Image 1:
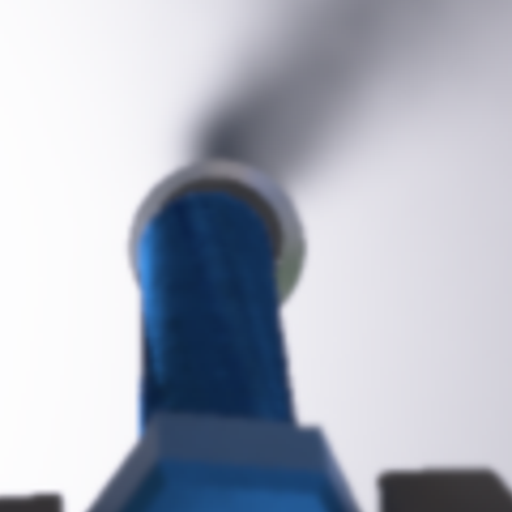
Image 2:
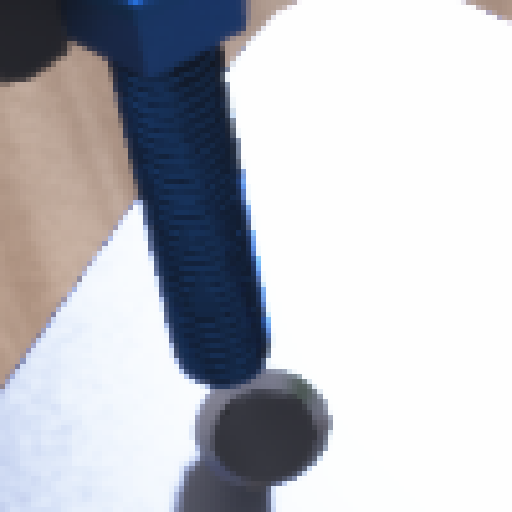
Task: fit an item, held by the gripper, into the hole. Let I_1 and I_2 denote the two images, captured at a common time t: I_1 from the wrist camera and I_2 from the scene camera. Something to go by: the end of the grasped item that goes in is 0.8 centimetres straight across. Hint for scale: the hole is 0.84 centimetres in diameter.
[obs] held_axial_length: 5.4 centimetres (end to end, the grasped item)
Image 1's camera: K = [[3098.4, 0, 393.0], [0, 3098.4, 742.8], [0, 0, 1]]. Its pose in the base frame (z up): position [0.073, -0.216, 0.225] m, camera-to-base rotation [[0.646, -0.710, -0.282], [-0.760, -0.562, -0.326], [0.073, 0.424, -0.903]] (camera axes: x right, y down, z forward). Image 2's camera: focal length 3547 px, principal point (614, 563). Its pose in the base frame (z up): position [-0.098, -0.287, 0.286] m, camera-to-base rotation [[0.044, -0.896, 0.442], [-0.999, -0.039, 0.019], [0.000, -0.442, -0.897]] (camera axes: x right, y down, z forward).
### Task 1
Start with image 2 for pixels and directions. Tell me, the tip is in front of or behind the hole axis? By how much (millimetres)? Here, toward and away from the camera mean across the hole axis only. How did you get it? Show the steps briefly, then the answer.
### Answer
Image 2: tip at (223, 347), hole at (262, 426)
Image 1: tip at (205, 254), hole at (216, 249)
Let g be the gap along the axis, d the offset away from image 2's camera, and s the offset to the right in image 2
s ≈ -1.8 mm
In image 2 it looks 6.5 mm out along the axis: 0.48 g + 0.88 d + 0.01 s = 6.5
In image 1 it looks 0.3 mm out along the axis: 0.28 g - 0.84 d + 0.46 s = 0.3
Solving: g = 10.0 mm, d = 2.0 mm
Final answer: behind, 2.0 mm
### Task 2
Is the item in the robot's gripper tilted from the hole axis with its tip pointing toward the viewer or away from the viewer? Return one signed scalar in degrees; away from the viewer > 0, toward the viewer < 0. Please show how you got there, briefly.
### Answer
Tip at (223, 347)
30 mm back along its center line: (180, 130)
If it were straight, that would be at (180, 131)
The difference has a component of 0.8 px away from the viewer
At about 12.15 px/mm, that's 0.8 / 12.15 = 0.1 mm
Its back end leans asin(0.1 / 30) = 0° that way
Final answer: 0
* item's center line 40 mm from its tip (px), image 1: (222, 496)
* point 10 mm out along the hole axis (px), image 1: (220, 297)
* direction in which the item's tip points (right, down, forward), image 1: [-0.07, -0.42, 0.90]
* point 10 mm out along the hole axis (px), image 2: (250, 364)
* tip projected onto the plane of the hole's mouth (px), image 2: (235, 409)
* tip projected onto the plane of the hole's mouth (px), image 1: (202, 208)
